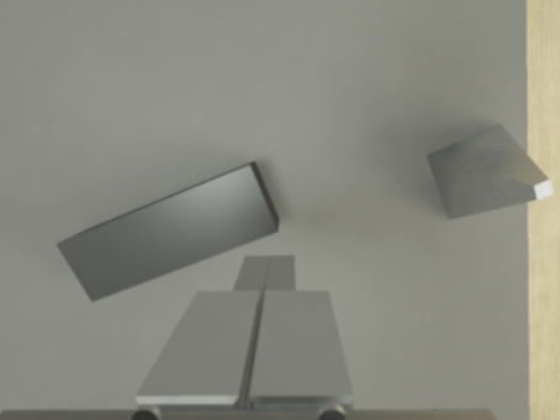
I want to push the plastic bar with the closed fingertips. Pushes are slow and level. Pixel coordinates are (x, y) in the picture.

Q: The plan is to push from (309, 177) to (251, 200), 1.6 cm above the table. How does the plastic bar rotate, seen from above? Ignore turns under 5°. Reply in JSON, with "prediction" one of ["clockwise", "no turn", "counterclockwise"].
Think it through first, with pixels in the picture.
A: In the picture, it goes mostly left.
The center of mass is at (174, 230).
The push's line passes through the center of mass.
Pushing left, through the center of mass, slides it with almost no turn.
Answer: {"prediction": "no turn"}
